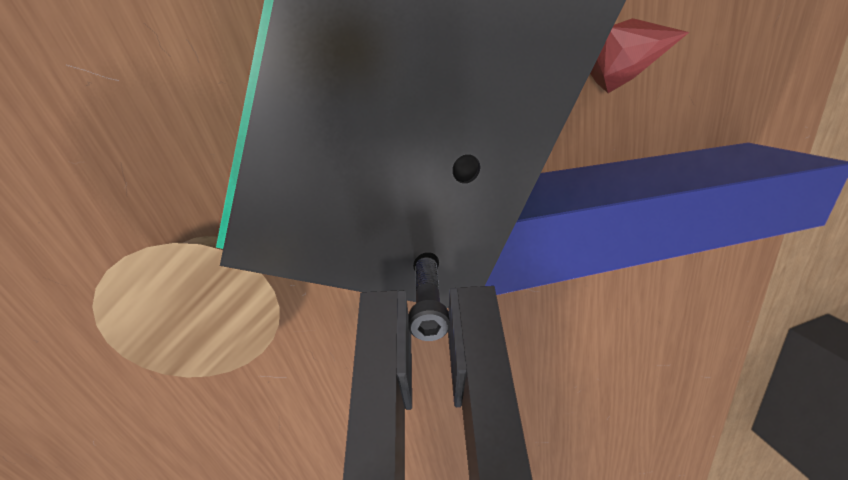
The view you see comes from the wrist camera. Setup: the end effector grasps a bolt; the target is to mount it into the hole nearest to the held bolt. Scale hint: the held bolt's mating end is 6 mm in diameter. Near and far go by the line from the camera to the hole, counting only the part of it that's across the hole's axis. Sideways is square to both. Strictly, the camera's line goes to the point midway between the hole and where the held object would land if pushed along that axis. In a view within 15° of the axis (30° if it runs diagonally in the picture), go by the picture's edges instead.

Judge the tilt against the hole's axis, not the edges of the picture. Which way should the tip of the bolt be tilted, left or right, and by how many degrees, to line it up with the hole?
Left, 14 degrees
